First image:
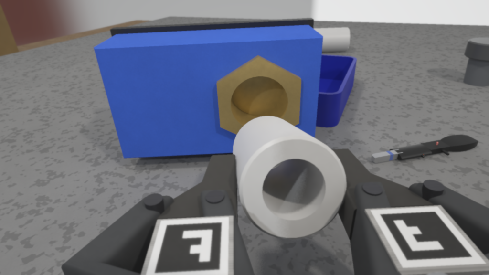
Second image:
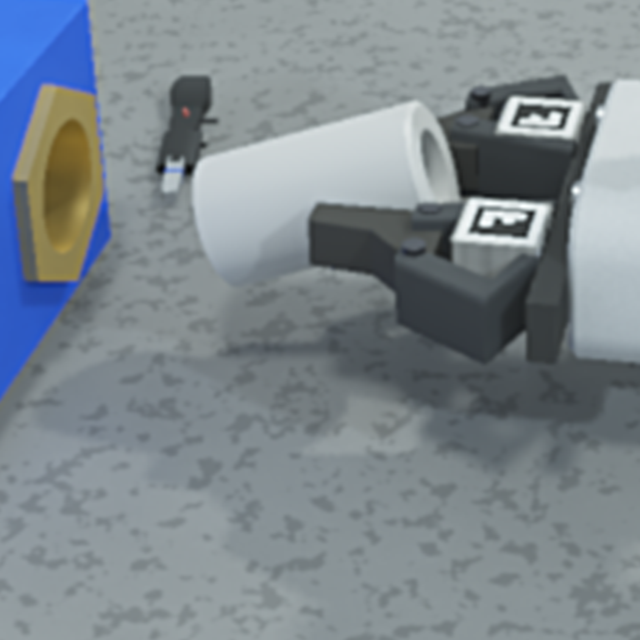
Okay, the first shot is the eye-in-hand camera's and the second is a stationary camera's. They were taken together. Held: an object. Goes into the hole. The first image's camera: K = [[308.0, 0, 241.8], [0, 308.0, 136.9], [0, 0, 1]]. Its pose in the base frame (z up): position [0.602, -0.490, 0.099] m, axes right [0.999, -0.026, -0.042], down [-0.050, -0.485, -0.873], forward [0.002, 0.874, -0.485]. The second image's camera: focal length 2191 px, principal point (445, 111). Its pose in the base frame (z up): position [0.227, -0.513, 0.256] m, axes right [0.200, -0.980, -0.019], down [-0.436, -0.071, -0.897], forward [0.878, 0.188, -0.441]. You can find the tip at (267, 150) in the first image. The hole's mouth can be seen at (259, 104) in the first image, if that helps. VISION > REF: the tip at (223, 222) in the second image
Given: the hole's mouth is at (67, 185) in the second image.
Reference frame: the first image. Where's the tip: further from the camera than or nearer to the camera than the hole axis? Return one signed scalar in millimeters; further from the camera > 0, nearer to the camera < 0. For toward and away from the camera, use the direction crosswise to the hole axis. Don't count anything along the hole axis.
+6

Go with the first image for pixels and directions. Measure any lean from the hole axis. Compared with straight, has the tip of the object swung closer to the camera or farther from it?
farther

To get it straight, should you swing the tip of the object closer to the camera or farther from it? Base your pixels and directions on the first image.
closer

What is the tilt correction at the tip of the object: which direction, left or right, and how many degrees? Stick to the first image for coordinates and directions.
Right, 5.9°

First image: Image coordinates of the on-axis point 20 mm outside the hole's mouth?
(262, 122)

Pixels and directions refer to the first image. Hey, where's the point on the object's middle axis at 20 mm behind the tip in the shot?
(275, 162)

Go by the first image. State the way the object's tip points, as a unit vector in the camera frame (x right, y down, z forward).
[-0.06, -0.17, 0.98]

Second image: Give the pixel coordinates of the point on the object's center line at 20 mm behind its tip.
(310, 199)

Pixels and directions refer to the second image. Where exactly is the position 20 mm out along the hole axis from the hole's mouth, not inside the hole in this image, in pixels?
(157, 192)

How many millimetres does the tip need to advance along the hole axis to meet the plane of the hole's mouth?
34 mm

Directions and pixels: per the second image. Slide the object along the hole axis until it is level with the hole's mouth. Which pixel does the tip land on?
(71, 209)

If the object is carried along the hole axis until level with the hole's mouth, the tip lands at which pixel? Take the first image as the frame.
(260, 115)

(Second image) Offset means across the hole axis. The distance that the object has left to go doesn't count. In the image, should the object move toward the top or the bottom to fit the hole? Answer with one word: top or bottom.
top

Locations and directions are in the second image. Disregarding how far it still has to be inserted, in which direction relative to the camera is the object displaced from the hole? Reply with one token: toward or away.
away
